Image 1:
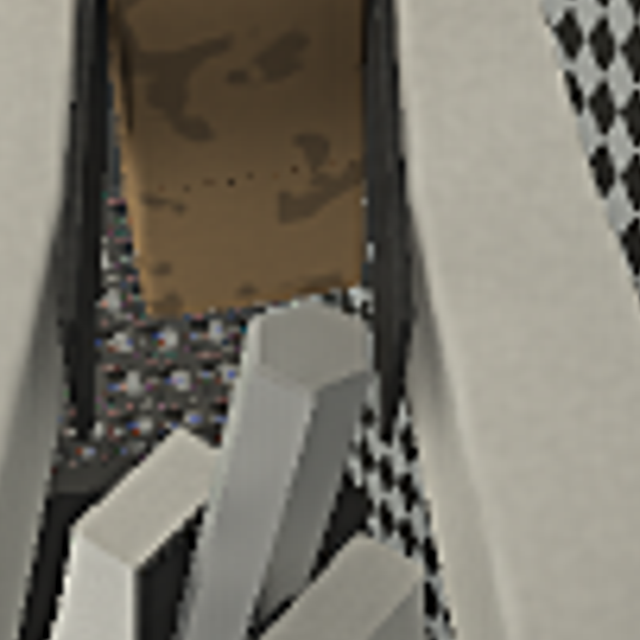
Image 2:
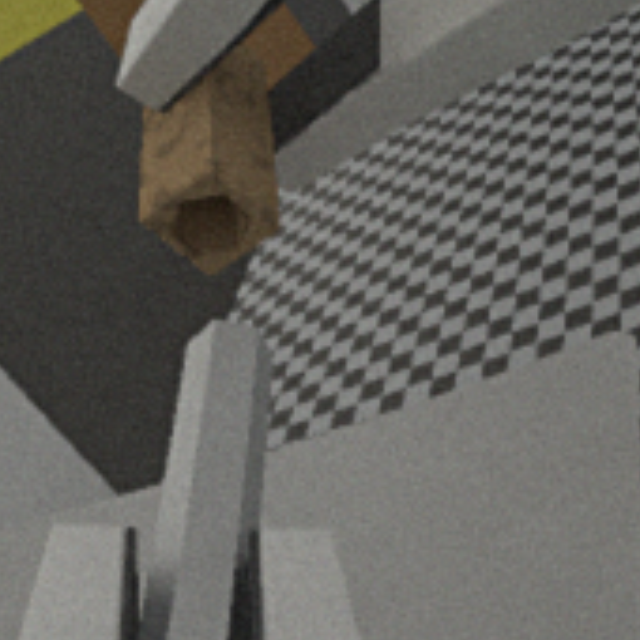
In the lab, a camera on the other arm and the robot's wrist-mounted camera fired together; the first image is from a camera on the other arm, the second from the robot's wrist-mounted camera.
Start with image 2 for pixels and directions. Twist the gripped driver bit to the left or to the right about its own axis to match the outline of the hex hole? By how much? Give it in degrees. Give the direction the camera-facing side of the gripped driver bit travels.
Left, 20.8 degrees
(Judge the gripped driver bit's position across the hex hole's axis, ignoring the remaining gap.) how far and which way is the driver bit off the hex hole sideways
1.7 mm right
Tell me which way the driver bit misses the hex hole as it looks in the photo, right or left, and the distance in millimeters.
Right, 1.7 millimeters
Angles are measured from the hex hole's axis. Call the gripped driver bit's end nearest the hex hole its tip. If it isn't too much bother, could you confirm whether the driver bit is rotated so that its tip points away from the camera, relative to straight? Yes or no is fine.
Yes
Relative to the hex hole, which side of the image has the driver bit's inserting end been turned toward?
Right
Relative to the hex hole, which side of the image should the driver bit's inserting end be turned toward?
Left
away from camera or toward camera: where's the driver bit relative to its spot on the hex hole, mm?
away from camera, 4.1 mm
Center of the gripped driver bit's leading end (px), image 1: [312, 343]
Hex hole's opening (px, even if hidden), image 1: [240, 236]
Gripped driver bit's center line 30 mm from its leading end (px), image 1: [245, 585]
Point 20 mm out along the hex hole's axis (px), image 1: [249, 431]
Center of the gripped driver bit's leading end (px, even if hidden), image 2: [231, 347]
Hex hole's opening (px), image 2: [210, 225]
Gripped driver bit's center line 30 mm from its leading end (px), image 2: [199, 595]
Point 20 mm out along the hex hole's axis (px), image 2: [214, 372]
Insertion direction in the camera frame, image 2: [0.00, -0.56, 0.83]
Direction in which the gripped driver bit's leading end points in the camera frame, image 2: [0.11, -0.45, 0.88]
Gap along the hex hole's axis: 0.0133 m
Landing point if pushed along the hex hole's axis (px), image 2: [227, 254]
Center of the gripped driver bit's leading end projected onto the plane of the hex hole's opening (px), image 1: [311, 205]
